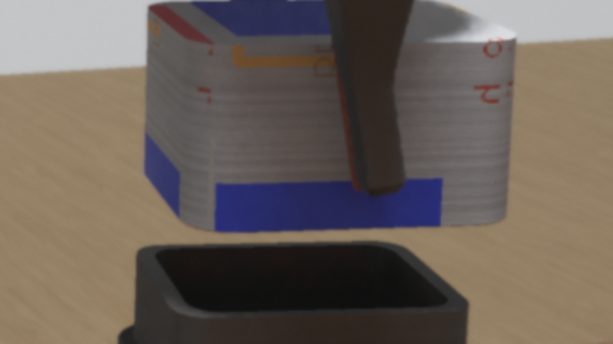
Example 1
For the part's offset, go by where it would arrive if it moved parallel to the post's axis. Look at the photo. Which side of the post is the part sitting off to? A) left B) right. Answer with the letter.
B
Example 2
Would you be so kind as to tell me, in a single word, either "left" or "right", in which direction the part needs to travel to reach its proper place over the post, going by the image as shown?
left
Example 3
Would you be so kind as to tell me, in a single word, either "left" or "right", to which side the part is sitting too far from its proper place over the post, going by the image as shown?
right
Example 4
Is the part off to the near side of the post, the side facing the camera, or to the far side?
far
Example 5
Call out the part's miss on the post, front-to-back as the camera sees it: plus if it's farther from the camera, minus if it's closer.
+1.3 mm
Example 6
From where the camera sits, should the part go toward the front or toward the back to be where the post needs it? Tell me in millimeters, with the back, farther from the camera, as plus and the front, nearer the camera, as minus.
-1.3 mm
